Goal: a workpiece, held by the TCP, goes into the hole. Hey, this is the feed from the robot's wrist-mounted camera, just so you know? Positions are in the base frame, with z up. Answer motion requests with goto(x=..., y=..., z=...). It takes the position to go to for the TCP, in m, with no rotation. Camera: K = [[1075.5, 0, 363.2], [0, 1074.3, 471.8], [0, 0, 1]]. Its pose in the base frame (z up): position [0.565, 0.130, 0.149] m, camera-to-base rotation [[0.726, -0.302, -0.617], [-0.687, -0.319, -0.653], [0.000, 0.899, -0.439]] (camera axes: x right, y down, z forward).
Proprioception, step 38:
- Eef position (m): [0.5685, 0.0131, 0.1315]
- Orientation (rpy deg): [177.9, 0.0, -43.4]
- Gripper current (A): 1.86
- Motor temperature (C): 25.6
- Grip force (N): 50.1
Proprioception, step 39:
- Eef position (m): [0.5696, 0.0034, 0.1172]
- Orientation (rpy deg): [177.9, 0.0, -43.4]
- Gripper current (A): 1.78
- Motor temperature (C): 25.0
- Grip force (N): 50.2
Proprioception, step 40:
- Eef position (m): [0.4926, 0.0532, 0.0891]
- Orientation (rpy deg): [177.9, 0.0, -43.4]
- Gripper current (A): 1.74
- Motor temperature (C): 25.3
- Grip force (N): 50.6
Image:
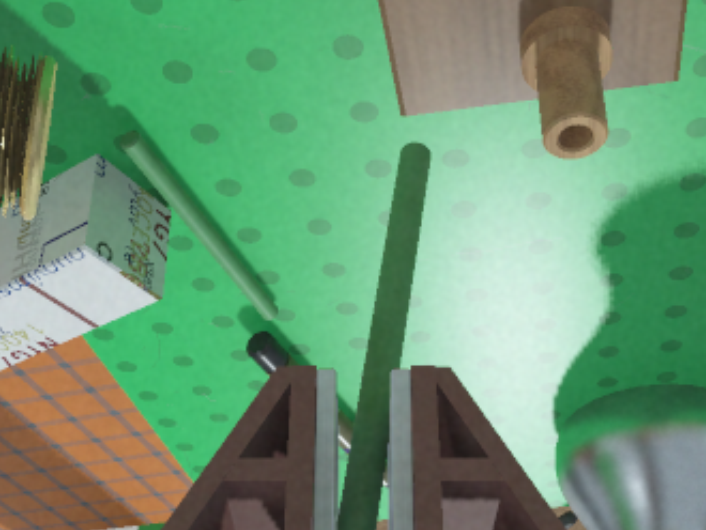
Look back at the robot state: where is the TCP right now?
[0.4926, 0.0532, 0.0891]

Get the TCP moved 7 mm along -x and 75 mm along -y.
goto(x=0.4856, y=-0.0218, z=0.0891)

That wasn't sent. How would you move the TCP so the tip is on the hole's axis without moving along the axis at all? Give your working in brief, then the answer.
Now at [0.4926, 0.0532, 0.0891]
Move by [0.0153, -0.0161, 0.0000]
x: 0.4926 + 0.0153 = 0.5079
y: 0.0532 - 0.0161 = 0.0371
z: 0.0891 + 0.0000 = 0.0891
=> goto(x=0.5079, y=0.0371, z=0.0891)
